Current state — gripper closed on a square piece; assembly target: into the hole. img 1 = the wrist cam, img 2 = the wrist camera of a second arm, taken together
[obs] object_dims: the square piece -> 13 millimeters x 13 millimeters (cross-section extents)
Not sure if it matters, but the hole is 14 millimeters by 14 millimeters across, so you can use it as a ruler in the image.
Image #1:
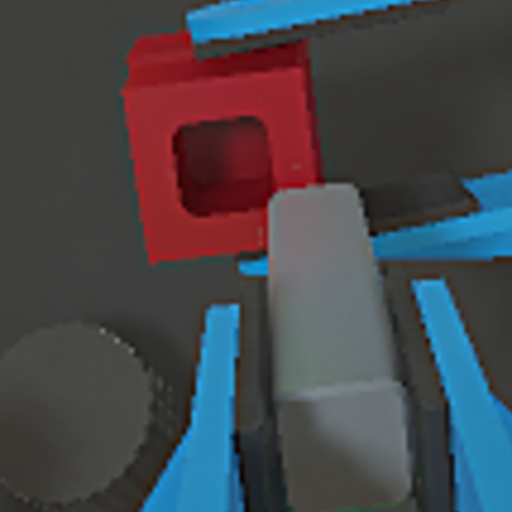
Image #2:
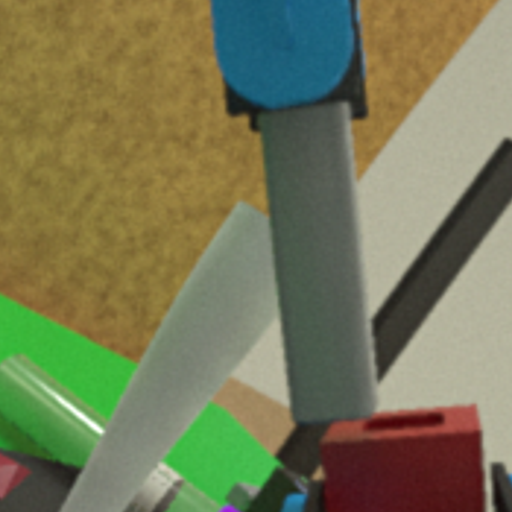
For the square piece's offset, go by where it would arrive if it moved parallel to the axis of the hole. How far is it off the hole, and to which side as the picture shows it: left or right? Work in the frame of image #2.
11.0 mm to the left
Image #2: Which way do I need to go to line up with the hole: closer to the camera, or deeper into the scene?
Deeper into the scene.
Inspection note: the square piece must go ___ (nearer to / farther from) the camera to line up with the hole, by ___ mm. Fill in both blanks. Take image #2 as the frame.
Farther from, 11.3 mm
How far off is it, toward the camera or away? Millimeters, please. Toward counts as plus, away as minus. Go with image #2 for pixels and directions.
+11.3 mm
